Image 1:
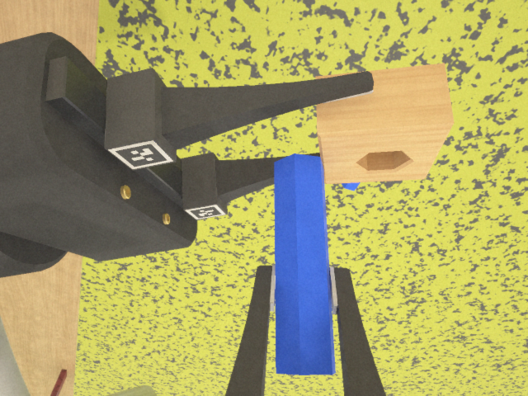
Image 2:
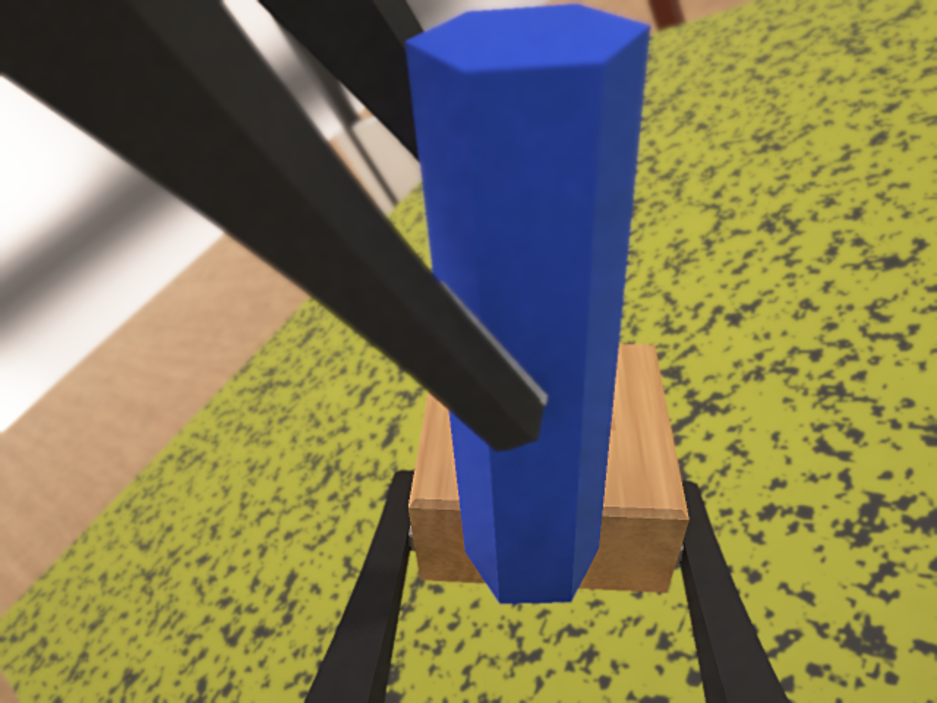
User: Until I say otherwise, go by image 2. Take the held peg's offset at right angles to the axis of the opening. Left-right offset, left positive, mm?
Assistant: 3 mm
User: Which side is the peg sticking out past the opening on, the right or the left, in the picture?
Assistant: left
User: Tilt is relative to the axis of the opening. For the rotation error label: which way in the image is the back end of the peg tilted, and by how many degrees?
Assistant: Left, 2°
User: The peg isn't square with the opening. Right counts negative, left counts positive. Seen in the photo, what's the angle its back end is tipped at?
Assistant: 2°
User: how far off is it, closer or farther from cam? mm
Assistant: closer, 31 mm
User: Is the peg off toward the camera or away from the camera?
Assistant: toward the camera
